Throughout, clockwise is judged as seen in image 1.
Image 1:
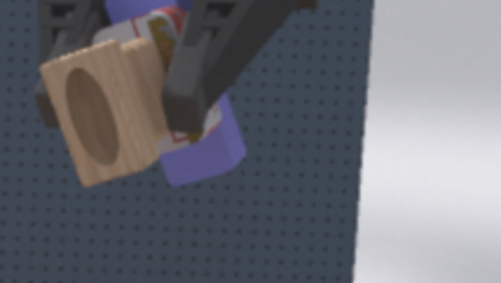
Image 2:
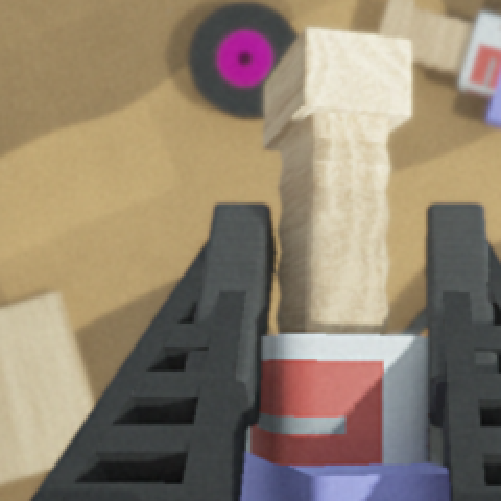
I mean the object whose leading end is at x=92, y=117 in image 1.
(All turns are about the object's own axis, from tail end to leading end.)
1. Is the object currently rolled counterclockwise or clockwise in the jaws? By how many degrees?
Counterclockwise, 18.8 degrees
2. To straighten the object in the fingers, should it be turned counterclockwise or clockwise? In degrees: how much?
Clockwise, 18.8 degrees
